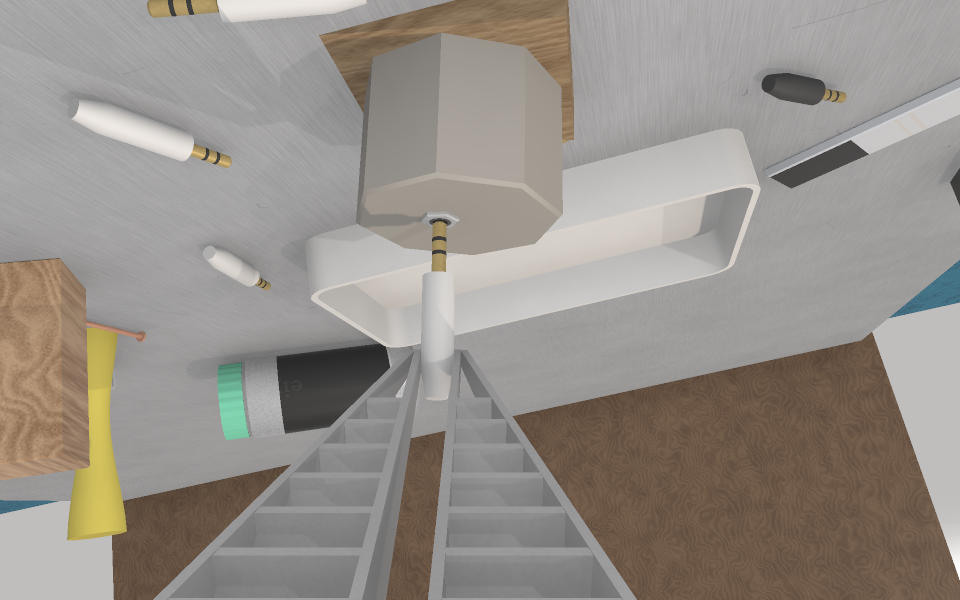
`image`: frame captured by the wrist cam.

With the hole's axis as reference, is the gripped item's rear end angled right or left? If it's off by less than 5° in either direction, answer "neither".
neither
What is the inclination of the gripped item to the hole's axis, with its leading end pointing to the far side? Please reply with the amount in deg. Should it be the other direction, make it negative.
1
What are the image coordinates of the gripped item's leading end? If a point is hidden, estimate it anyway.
[439, 223]
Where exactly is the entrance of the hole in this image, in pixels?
[440, 222]
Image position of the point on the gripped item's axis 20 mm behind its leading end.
[438, 300]
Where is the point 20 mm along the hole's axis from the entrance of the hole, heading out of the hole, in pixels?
[437, 300]
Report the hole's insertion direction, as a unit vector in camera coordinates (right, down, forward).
[0.02, -0.96, 0.28]
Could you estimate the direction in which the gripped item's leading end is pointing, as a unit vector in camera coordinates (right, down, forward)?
[0.00, -0.96, 0.30]
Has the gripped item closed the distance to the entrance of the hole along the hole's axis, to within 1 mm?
yes
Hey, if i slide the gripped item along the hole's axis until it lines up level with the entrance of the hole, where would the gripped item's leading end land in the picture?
[439, 222]
